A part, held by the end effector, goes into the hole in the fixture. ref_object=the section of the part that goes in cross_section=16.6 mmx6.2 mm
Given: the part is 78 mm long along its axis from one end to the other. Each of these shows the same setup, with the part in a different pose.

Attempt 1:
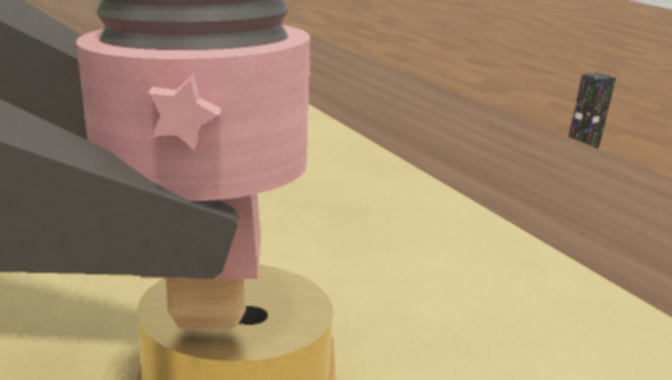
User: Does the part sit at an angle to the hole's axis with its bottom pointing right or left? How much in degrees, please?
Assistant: Right, 1°
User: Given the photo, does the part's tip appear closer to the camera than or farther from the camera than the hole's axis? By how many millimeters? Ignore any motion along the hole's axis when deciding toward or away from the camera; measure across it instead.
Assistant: Closer, 7 mm
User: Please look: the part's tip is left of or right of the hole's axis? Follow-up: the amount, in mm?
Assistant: Left, 4 mm
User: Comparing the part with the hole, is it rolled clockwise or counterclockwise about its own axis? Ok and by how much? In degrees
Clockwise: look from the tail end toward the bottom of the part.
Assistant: Counterclockwise, 1°
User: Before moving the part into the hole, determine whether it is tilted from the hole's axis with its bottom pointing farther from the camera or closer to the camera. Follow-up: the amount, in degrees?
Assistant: Closer, 3°
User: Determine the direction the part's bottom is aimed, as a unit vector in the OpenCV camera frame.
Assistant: [0.01, 0.87, 0.49]

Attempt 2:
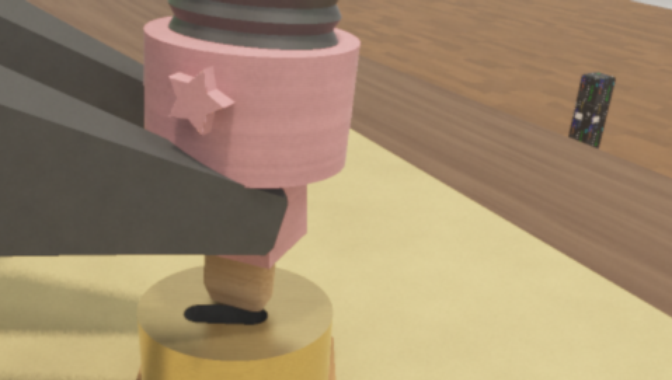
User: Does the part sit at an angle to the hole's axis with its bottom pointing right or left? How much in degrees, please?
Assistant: Left, 3°
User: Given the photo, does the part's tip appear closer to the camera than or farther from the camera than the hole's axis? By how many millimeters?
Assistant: Farther, 5 mm
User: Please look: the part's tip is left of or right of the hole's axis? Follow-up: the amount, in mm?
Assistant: Right, 3 mm
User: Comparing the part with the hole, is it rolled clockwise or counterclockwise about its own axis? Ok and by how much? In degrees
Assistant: Clockwise, 21°
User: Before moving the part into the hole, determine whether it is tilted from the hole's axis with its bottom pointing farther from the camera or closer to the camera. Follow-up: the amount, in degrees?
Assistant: Closer, 1°
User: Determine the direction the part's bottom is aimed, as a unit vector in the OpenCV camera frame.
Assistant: [-0.06, 0.86, 0.51]
